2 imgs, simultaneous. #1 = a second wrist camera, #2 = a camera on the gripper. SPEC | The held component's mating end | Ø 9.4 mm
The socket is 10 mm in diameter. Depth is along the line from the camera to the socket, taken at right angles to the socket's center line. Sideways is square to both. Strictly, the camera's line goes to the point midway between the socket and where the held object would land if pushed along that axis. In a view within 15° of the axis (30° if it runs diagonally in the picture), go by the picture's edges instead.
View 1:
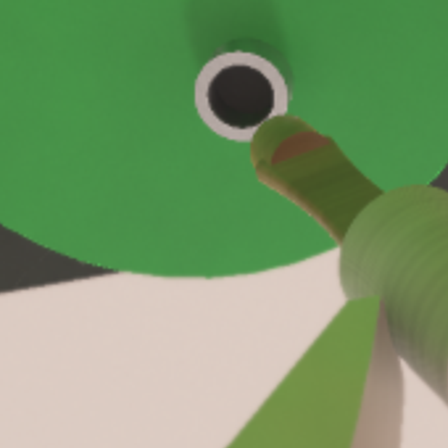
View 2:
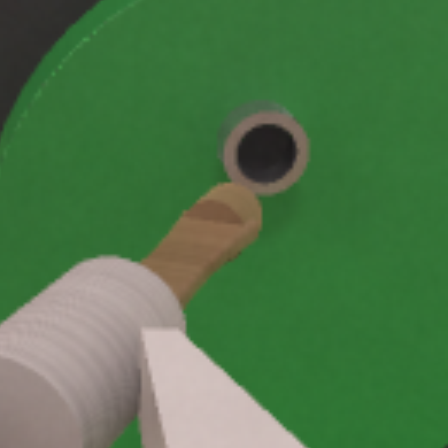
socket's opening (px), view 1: x=241, y=96
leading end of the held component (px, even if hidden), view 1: x=281, y=146
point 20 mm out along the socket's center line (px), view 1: x=217, y=144
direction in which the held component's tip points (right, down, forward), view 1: [-0.38, -0.19, 0.90]
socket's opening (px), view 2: x=266, y=153
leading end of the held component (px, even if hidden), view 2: x=232, y=213
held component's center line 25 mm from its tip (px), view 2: x=173, y=272
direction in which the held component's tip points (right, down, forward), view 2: [0.45, -0.16, 0.88]
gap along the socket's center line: 26.0 mm
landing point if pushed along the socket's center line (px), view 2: x=205, y=156
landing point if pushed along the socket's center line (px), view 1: x=305, y=83
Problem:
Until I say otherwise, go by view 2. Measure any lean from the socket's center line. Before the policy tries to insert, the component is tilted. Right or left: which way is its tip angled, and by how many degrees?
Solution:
Right, 22 degrees
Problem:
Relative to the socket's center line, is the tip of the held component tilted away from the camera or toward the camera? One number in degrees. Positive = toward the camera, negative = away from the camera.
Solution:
-17
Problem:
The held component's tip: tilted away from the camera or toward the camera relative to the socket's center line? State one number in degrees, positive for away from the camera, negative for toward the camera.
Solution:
17
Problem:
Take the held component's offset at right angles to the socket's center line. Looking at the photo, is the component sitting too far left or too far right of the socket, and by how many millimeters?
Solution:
Too far left, 9.1 mm
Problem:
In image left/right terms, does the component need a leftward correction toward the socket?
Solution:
No
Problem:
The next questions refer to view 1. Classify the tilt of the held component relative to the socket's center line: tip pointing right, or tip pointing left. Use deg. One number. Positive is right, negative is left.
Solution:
-23
